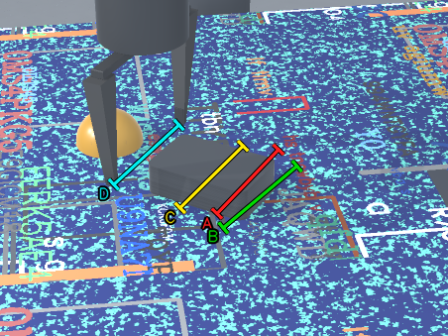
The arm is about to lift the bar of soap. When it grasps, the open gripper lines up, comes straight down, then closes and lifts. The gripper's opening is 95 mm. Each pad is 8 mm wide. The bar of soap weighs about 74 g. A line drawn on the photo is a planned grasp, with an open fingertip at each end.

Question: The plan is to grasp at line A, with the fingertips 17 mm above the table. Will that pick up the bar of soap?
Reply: Yes
